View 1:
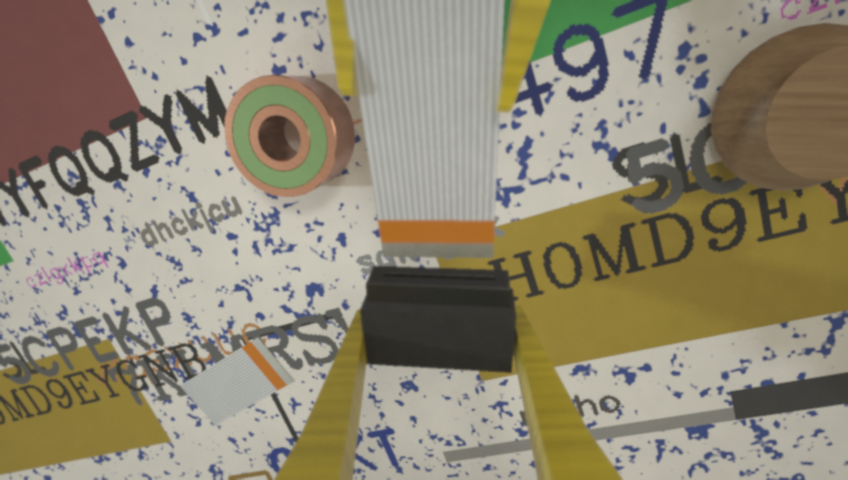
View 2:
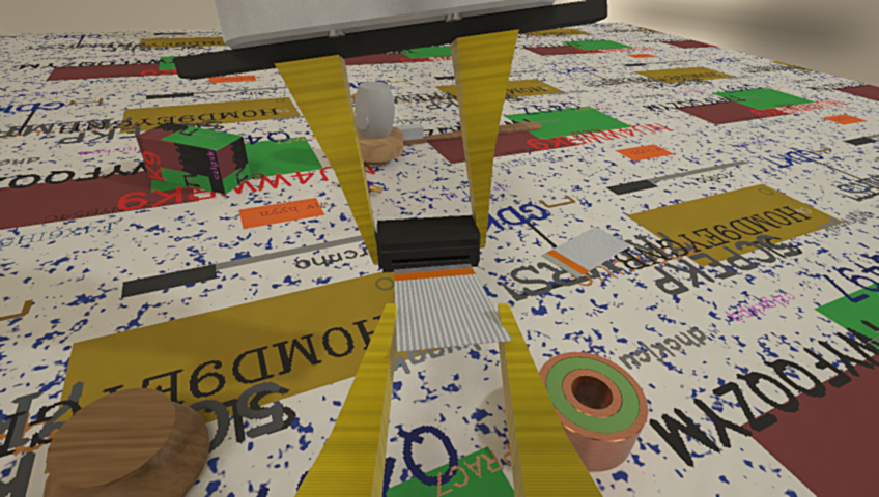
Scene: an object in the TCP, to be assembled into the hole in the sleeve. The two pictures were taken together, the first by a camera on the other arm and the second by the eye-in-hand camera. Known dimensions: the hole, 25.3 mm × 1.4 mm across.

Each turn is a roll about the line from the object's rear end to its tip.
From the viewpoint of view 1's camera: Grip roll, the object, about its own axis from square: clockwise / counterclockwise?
counterclockwise
